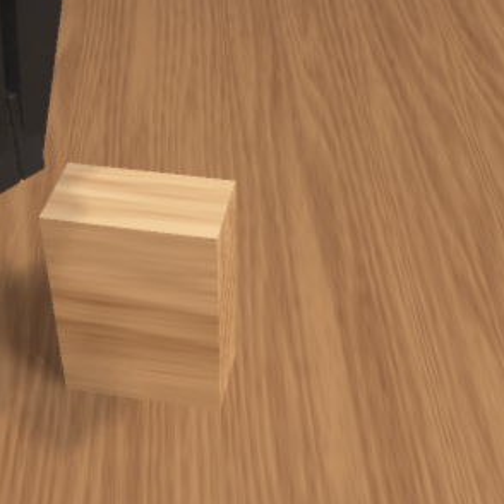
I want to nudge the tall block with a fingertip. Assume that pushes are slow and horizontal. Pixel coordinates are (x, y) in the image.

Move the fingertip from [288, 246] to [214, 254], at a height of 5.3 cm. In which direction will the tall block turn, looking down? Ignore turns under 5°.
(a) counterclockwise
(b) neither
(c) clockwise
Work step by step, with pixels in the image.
In the image, it goes mostly left.
The center of mass is at [146, 290]. Projected to the push's height, it's at [143, 262].
The push's line passes through the center of mass.
Pushing left, through the center of mass, slides it with almost no turn.
Answer: b
